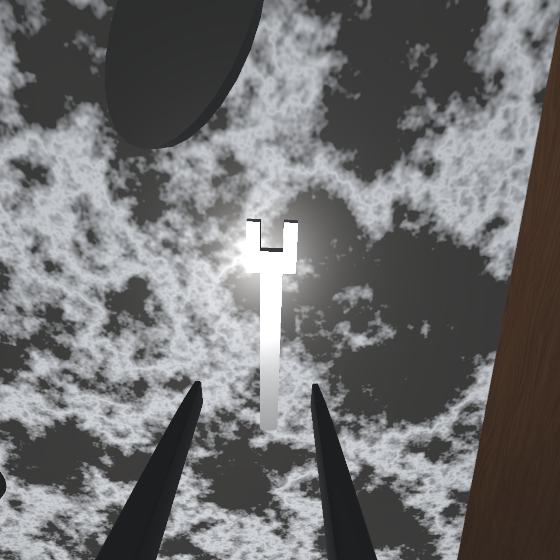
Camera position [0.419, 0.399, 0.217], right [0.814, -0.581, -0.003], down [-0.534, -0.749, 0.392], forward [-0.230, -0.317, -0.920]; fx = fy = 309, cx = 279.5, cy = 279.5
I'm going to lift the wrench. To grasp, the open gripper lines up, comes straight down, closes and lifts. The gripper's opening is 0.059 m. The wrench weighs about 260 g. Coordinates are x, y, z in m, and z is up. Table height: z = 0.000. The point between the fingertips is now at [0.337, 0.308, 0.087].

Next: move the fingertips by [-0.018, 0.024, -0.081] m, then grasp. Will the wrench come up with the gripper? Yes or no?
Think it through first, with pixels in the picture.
Open fingertips: [188, 305] and [265, 307]
Their height above the table: 0.006 m
Way in: a finger hits the wrench at [265, 317].
Answer: No
